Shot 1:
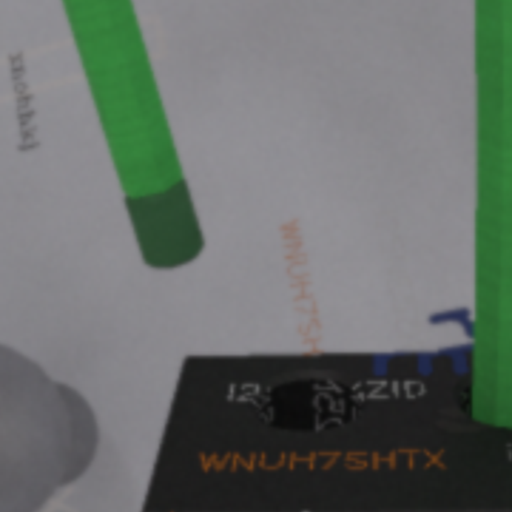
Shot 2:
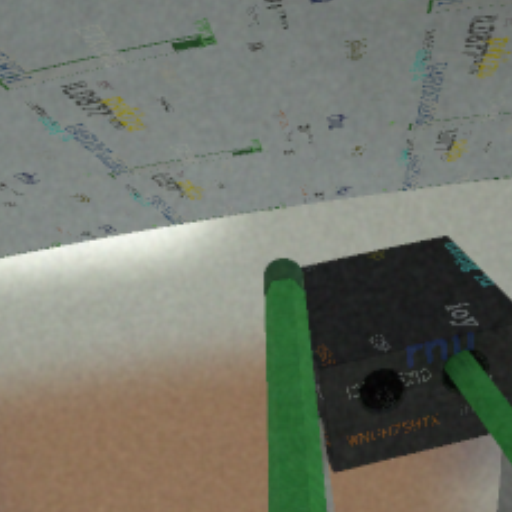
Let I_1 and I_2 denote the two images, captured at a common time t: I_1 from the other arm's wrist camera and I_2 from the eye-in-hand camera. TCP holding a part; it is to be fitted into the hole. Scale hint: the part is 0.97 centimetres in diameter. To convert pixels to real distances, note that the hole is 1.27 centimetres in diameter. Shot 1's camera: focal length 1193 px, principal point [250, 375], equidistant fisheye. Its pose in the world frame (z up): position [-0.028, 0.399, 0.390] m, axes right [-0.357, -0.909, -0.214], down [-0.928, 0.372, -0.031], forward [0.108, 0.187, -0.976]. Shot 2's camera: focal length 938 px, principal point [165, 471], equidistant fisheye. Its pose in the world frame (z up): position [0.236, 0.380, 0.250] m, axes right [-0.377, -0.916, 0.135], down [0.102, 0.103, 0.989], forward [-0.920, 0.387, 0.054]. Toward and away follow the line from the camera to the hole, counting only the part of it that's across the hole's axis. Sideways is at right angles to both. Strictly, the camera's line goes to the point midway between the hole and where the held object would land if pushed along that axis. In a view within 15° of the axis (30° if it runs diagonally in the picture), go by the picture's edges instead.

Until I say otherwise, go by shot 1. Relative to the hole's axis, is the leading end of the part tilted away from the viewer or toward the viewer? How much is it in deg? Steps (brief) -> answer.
If it were straight, the part would be seen about 67° from end-on
It's seen about 69° from end-on
Its tail end leans 69 - 67 = 2° away from the viewer, so its leading end points toward the viewer
Answer: Toward, 2 degrees
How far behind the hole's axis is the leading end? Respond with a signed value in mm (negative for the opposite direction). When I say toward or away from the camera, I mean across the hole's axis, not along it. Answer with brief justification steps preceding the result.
Shot 1: leading end at [175, 257], hole at [308, 398]
Shot 2: leading end at [283, 274], hole at [382, 391]
Let g be the gap along the axis, d the offset away from shot 1's camera, and s the offset to the right in shot 1
s ≈ -16.0 mm
In shot 1 it looks 22.4 mm out along the axis: 0.86 g + 0.51 d + 0.03 s = 22.4
In shot 2 it looks -37.3 mm out along the axis: 0.57 g - 0.8 d + 0.18 s = -37.3
Solving: g = 0.8 mm, d = 43.6 mm
Answer: 43.6
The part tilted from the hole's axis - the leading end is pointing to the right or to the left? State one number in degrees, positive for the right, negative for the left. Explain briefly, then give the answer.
Leading end at [175, 257]
30 mm back along its center line: [118, 71]
If it were straight, that would be at [155, 65]
The difference has a component of 38.1 px to the left
At about 7.02 px/mm, that's 38.1 / 7.02 = 5.4 mm
Its tail end leans asin(5.4 / 30) = 10° that way, so its leading end points to the right
Answer: 10
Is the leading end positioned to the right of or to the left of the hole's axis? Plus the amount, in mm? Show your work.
Leading end at [175, 257], hole at [308, 398]
Gap along the axis ≈ 0.8 mm
Pushed straight in, it lands at [176, 262]
Its miss has a component of 118.6 px to the left
Scale that way ≈ 7.4 px/mm
Offset = 118.6 / 7.4 = 16.0 mm
Answer: Left, 16.0 mm
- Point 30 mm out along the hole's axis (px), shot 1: [295, 160]
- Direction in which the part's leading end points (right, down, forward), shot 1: [0.25, 0.85, 0.47]
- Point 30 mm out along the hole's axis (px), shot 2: [417, 451]
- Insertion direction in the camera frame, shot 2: [-0.10, -0.56, 0.82]
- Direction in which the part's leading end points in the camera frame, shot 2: [0.08, -0.60, 0.80]
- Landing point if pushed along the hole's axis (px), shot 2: [282, 272]
